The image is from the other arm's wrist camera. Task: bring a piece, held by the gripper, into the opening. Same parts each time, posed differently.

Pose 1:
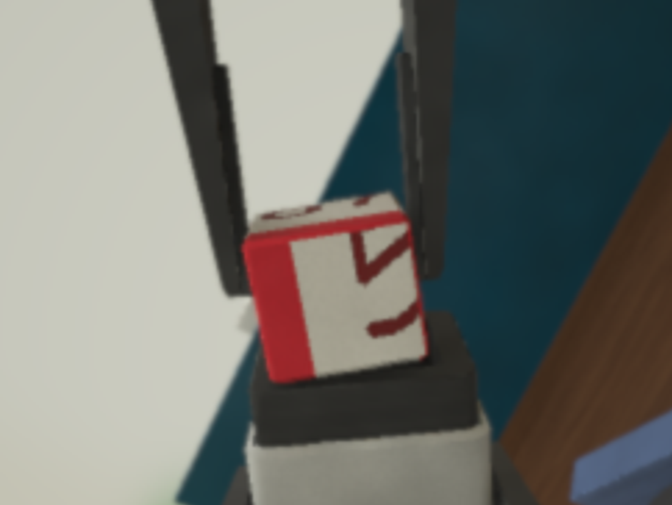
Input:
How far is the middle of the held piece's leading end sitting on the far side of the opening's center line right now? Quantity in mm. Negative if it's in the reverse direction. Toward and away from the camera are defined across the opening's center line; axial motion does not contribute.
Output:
-5
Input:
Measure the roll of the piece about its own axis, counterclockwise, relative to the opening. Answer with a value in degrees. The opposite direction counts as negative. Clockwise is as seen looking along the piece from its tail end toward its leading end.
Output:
2
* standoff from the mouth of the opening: 2 mm

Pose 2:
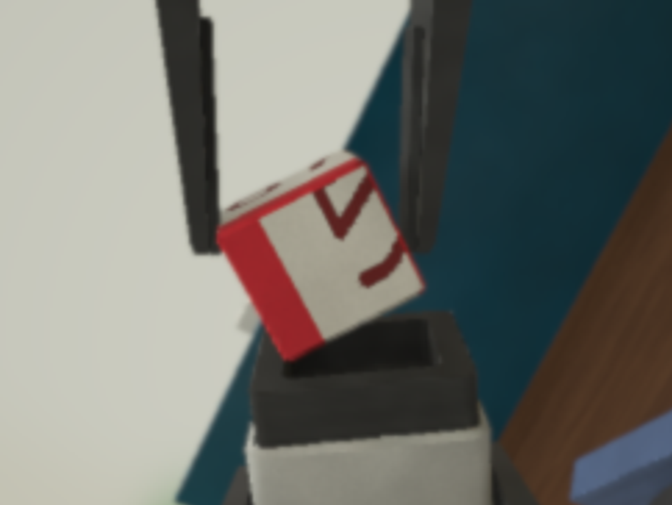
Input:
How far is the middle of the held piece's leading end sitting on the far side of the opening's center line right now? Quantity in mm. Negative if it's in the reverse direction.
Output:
-3
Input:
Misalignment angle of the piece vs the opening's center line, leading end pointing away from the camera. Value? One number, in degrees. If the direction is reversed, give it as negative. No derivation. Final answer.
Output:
1
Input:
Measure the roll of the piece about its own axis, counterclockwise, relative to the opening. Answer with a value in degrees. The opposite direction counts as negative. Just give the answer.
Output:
7
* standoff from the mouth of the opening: 7 mm

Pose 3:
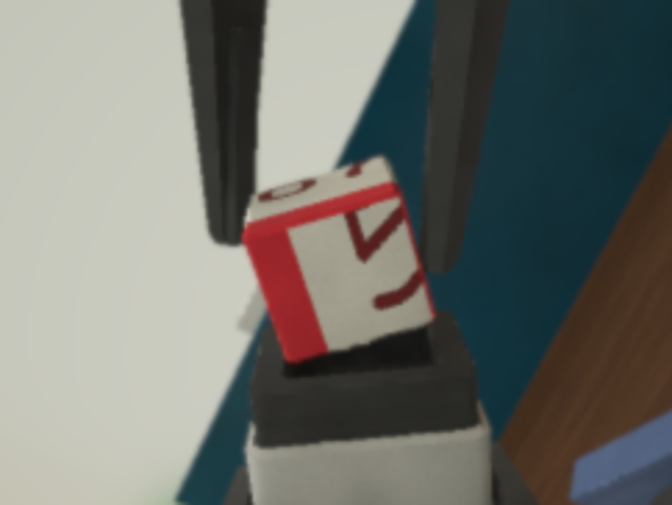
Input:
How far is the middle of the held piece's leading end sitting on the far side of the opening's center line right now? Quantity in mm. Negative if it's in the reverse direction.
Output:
0
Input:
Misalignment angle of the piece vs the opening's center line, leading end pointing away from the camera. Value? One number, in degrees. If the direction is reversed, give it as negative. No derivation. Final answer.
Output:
6
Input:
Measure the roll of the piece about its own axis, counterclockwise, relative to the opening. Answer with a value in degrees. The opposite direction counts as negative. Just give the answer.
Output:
1
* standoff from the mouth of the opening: 5 mm

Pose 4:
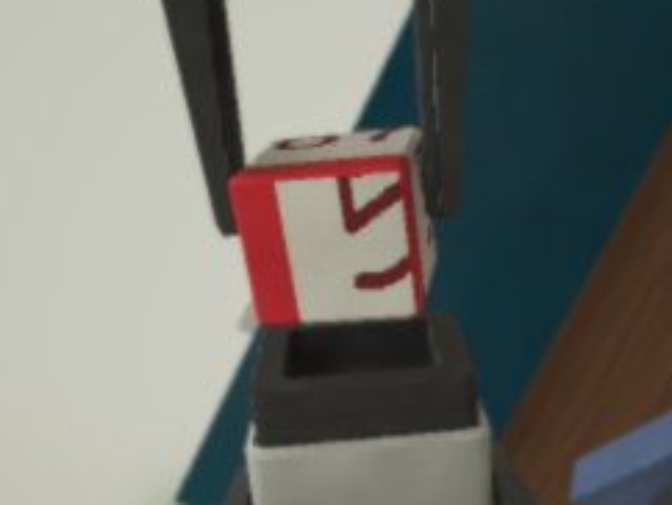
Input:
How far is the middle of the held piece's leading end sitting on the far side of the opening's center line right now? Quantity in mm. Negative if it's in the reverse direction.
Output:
-9
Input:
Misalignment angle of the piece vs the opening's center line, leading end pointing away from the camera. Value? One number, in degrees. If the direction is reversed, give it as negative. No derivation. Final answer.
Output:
6
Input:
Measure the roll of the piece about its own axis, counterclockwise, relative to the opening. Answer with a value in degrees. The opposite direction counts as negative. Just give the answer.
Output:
-12
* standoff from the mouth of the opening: 11 mm

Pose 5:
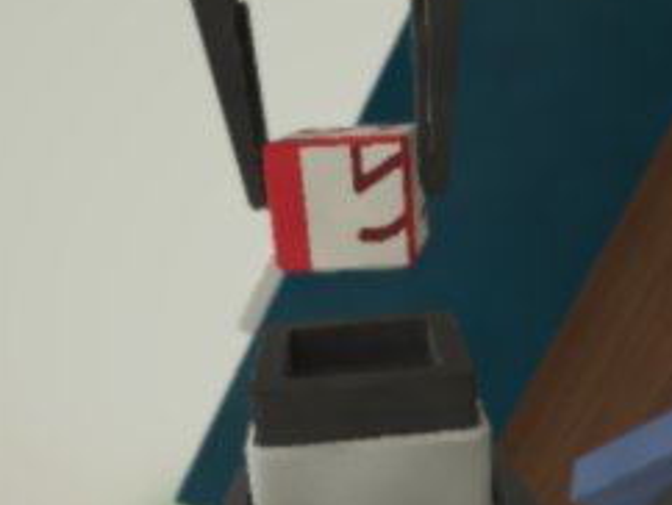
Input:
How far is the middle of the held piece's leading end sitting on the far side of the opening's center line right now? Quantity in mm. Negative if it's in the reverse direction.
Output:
18
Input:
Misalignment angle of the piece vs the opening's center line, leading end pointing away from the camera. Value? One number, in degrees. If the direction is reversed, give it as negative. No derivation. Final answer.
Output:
0
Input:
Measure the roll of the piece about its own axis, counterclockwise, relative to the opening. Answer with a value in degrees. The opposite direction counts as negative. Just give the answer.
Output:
-13
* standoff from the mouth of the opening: 11 mm

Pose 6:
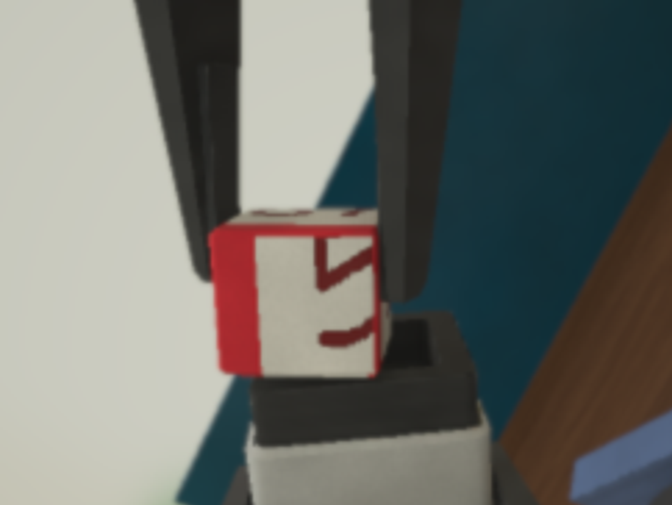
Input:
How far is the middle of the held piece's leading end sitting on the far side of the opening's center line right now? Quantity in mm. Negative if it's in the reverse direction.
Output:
-5
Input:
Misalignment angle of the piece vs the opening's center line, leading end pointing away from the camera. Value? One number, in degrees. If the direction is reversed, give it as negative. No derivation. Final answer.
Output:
-2
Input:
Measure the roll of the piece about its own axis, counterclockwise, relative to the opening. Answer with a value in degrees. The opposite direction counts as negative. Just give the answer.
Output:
-8
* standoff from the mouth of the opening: 1 mm

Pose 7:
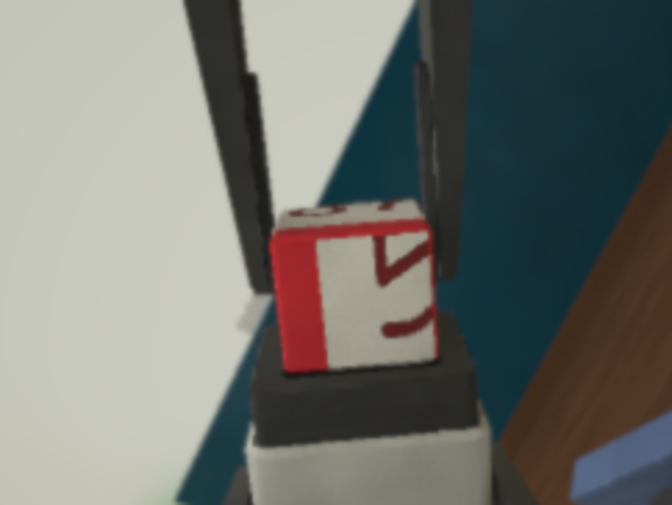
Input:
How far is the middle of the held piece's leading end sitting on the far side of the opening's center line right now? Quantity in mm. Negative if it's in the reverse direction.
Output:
0
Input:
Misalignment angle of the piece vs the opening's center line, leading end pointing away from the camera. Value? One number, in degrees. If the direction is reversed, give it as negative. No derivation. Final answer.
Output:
0
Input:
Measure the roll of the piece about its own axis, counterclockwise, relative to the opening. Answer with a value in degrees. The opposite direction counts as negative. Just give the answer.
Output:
0
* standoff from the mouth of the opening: 0 mm
